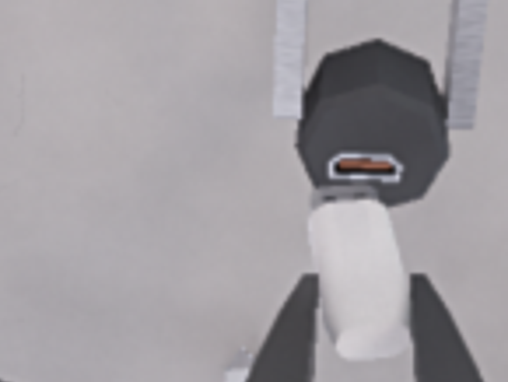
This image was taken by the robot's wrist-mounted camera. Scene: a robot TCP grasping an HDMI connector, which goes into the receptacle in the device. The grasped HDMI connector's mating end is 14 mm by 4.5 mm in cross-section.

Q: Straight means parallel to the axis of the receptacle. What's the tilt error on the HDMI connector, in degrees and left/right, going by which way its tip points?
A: 9° left
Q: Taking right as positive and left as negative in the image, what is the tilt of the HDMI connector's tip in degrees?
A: -9°
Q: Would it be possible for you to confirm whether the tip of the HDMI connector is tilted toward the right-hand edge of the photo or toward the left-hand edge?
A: It is tilted toward the left-hand edge.
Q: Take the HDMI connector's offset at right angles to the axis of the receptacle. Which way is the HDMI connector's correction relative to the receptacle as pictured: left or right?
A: Right
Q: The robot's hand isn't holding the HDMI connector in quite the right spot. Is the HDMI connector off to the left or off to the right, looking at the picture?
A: It's off to the left.
